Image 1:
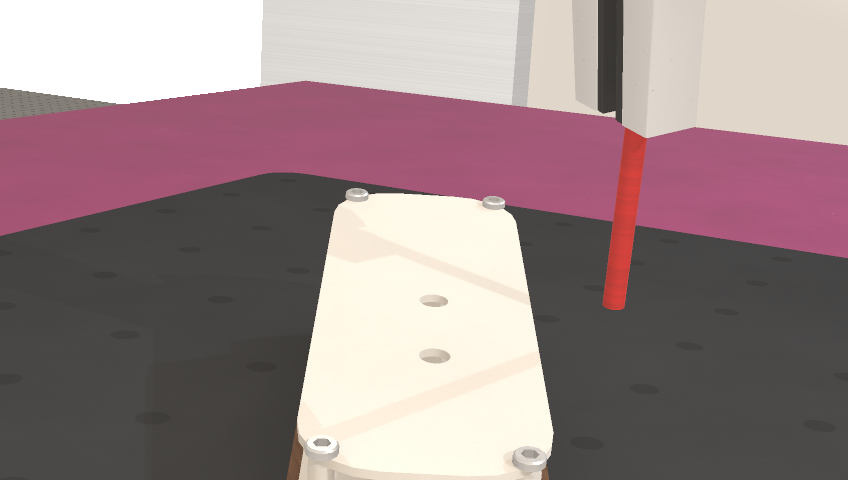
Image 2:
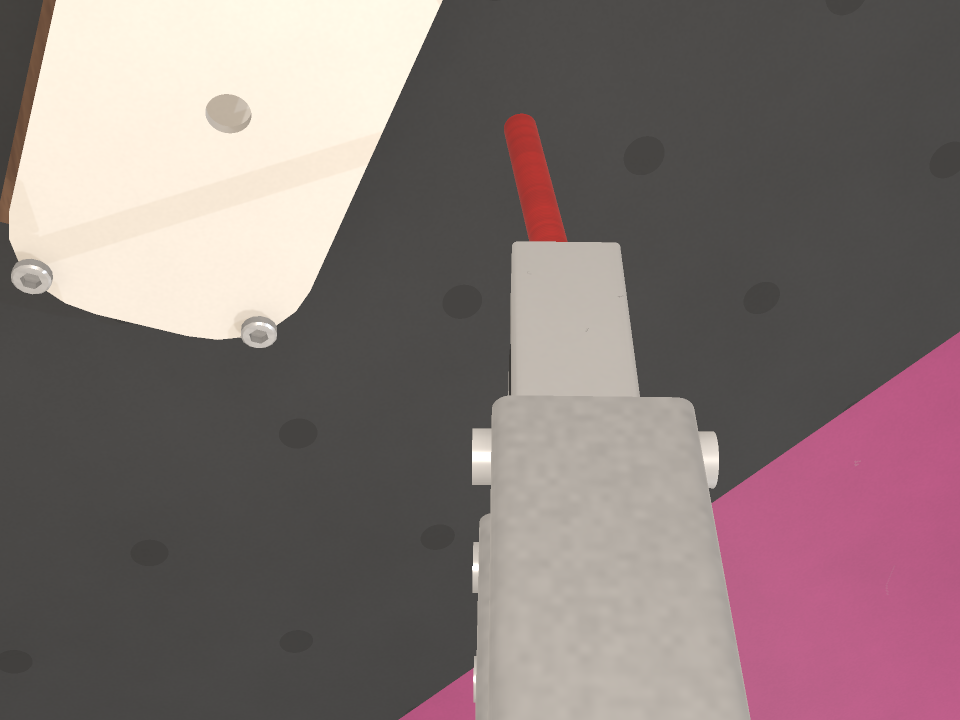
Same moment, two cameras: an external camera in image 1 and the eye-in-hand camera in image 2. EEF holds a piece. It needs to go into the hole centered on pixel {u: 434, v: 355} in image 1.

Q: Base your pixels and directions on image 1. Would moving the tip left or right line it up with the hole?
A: left
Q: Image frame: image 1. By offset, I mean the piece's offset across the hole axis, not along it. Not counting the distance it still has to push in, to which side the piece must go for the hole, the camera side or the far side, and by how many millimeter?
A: To the camera side, 21.3 mm.
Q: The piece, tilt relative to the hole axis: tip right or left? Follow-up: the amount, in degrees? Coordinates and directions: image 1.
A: 0°
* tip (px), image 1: (613, 305)
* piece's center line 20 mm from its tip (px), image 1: (624, 221)
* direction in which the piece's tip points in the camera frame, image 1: [-0.06, 0.92, 0.38]
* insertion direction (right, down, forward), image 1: [-0.06, 0.92, 0.38]
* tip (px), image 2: (520, 127)
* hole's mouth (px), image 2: (228, 113)
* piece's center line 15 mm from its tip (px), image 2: (534, 187)
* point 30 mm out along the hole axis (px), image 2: (218, 238)
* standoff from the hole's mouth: 6.4 mm
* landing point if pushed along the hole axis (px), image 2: (514, 104)
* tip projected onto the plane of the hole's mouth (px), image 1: (610, 330)
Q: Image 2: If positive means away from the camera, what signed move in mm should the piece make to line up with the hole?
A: -1.7 mm
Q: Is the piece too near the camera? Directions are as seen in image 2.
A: No
